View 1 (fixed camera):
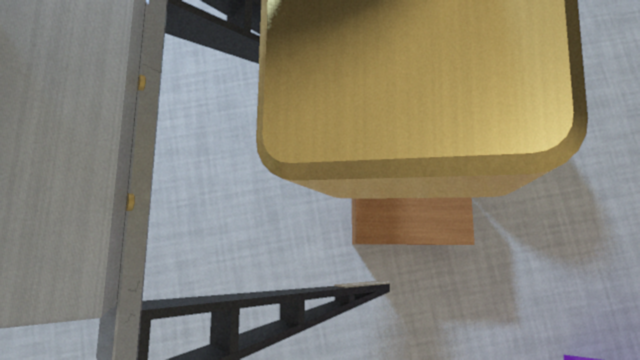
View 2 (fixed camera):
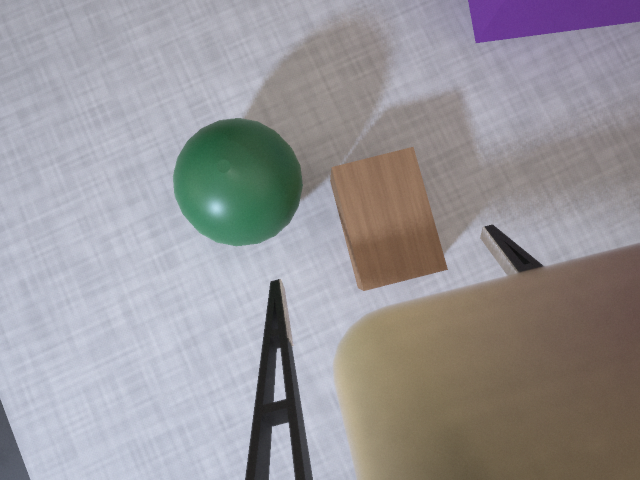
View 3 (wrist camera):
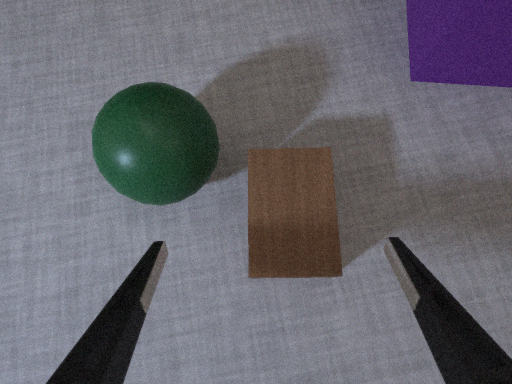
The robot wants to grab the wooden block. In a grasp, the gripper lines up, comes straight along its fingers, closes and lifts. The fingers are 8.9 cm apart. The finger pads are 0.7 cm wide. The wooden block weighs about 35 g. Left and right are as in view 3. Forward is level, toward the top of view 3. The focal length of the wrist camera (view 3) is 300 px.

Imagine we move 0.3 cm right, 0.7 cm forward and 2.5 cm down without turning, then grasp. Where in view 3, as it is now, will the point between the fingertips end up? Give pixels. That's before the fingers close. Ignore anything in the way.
[279, 236]

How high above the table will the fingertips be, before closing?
0.6 cm

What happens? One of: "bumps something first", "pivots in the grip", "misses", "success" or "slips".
success

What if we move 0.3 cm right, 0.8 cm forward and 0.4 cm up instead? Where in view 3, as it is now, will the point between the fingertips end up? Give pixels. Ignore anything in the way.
[280, 224]
